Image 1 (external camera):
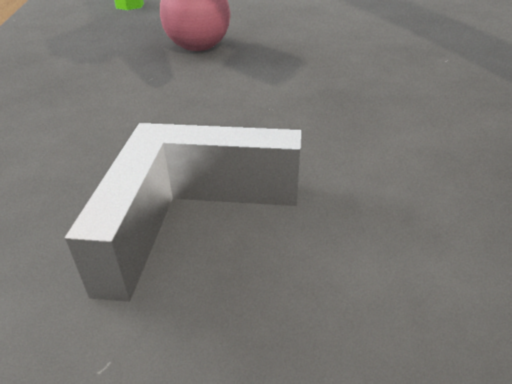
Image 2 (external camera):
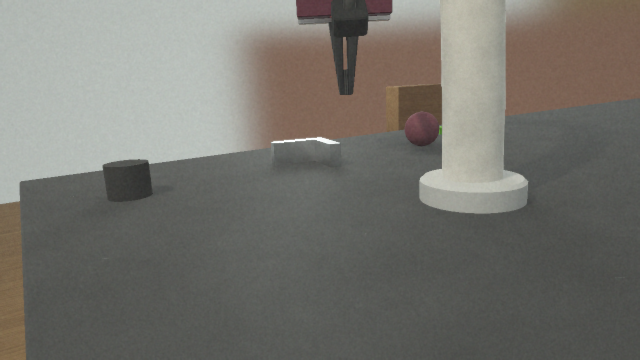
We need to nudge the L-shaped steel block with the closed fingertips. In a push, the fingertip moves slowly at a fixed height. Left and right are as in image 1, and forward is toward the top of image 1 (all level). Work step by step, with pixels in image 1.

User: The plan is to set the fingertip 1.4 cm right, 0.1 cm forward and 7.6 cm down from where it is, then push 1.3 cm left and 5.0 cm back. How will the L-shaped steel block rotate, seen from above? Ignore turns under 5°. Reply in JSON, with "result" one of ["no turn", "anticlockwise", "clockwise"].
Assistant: Center of mass: (181, 185)
Path: (223, 123) to (187, 180)
Looking along the push, its line passes 0.1 cm right of the center of mass.
That leaves almost no lever to turn it.
Answer: {"result": "no turn"}
